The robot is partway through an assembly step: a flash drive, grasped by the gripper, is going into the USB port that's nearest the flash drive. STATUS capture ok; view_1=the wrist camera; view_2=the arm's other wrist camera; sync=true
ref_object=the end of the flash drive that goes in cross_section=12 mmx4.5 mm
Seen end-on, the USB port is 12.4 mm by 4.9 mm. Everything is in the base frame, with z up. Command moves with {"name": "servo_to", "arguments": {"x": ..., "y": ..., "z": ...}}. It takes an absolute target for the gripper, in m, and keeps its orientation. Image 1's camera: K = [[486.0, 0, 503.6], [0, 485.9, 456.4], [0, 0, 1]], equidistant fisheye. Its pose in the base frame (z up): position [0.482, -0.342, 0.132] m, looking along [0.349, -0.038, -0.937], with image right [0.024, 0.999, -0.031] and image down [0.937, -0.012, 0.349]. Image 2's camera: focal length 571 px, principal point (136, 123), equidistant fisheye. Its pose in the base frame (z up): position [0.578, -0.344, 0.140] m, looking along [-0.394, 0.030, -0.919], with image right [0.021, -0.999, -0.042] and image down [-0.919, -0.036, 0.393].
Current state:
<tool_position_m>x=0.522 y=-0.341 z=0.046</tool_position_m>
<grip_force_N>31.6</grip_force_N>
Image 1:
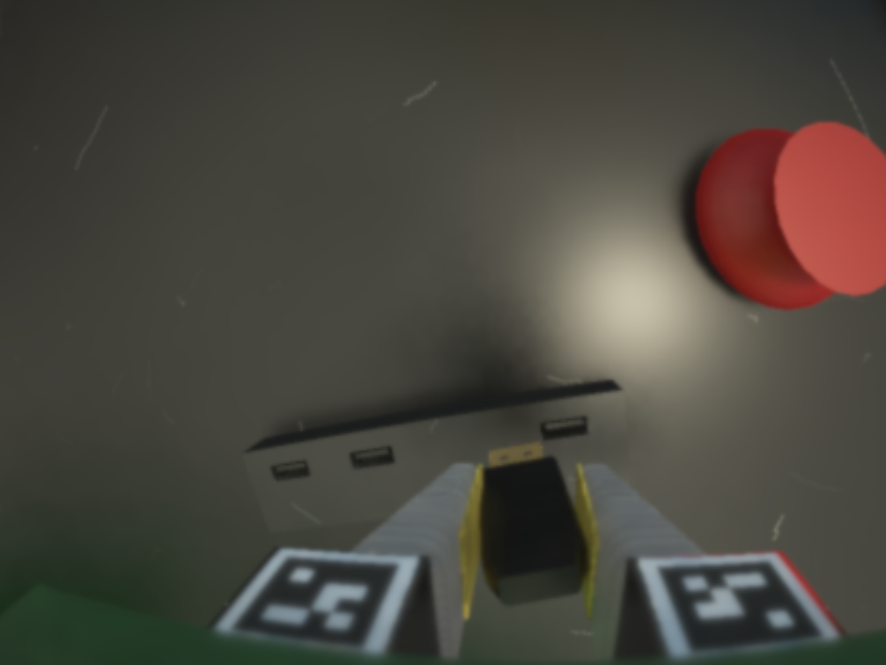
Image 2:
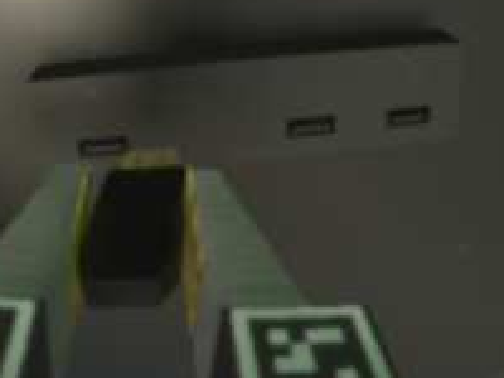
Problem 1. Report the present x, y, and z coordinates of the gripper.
x=0.522 y=-0.341 z=0.046
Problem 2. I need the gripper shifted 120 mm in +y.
{"name": "servo_to", "arguments": {"x": 0.522, "y": -0.221, "z": 0.046}}
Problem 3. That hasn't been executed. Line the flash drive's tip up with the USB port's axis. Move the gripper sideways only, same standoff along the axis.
{"name": "servo_to", "arguments": {"x": 0.519, "y": -0.329, "z": 0.046}}
